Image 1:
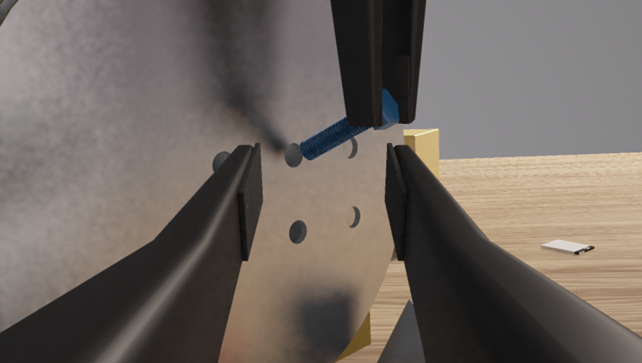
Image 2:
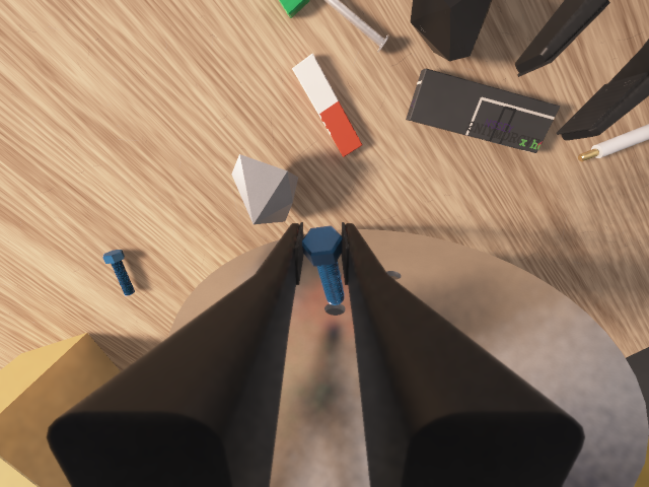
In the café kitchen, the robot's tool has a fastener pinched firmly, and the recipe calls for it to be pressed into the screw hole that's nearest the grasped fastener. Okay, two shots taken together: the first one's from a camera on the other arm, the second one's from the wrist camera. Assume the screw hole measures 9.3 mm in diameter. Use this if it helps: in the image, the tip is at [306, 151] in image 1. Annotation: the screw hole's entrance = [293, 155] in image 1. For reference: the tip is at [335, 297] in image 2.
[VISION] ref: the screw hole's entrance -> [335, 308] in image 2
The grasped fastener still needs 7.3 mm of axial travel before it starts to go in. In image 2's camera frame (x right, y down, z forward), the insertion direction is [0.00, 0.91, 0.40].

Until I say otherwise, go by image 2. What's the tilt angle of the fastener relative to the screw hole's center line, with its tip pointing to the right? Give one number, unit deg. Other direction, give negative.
+8
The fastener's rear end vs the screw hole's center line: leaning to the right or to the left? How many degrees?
left, 8 degrees
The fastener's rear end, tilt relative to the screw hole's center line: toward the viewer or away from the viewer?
toward
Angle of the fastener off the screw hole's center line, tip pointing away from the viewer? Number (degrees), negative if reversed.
+25
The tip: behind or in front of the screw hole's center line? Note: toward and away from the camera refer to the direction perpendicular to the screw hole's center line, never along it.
in front
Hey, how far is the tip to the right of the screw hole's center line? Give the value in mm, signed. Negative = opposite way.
+0.1
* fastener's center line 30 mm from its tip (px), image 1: [369, 114]
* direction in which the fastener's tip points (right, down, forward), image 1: [-0.73, 0.37, 0.58]
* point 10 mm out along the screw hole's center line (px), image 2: [335, 289]
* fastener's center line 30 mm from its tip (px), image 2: [324, 253]
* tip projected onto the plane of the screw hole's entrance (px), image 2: [335, 311]
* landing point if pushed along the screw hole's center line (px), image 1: [293, 150]
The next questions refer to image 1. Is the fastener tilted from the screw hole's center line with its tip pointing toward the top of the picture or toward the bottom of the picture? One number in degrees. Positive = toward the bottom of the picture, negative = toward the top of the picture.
+26
